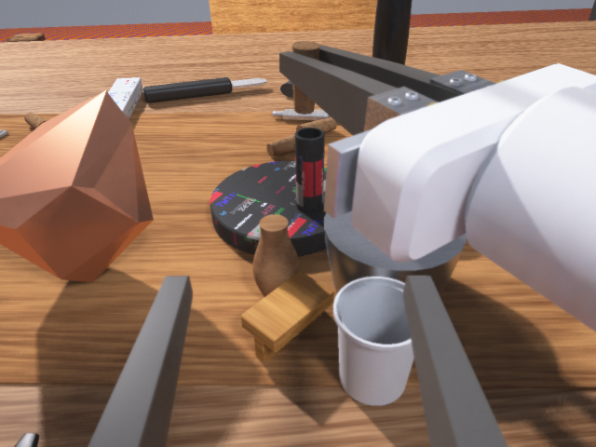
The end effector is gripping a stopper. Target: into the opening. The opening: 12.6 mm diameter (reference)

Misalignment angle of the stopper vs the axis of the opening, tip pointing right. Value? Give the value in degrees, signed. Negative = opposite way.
-2
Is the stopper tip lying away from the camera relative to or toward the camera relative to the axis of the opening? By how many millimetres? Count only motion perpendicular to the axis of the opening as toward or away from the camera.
Toward, 1.7 mm
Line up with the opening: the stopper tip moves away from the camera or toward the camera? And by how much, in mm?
Away, 1.7 mm
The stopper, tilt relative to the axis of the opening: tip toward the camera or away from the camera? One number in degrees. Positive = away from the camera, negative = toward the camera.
3
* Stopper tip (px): (304, 110)
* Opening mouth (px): (309, 133)
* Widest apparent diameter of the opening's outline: 24 px
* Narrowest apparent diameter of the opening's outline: 10 px
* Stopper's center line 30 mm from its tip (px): (305, 49)
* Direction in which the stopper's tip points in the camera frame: [-0.02, 0.78, 0.63]
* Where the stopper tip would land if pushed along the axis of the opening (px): (304, 134)
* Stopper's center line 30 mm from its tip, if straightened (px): (303, 48)
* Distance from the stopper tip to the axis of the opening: 3.3 mm
